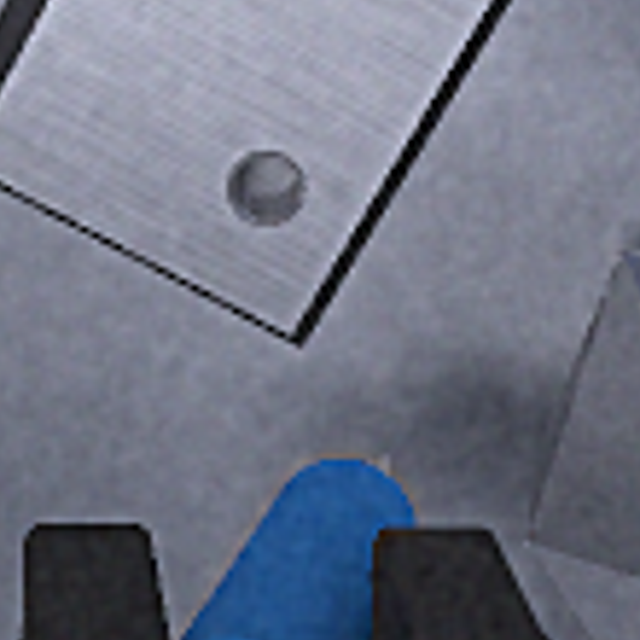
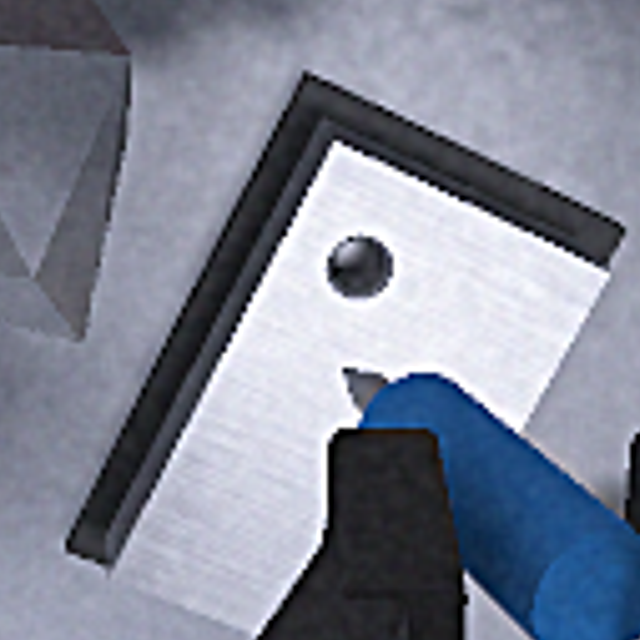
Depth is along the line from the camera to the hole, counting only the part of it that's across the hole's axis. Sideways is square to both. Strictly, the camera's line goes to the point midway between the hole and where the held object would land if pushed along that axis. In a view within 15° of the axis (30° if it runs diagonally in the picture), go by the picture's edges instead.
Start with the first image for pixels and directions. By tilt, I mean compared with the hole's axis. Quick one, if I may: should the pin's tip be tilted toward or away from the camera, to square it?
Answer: Toward

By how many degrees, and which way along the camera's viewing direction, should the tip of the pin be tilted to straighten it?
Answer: 2° toward the camera

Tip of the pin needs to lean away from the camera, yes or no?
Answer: No

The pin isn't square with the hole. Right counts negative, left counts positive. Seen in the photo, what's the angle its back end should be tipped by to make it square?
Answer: -14°

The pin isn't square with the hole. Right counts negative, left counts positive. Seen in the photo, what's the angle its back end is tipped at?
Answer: 14°

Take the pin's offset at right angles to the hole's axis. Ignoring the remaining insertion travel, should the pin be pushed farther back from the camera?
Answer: No.

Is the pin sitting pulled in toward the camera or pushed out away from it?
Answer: Pushed out away from the camera, 10.2 mm.

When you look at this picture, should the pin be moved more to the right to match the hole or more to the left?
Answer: left
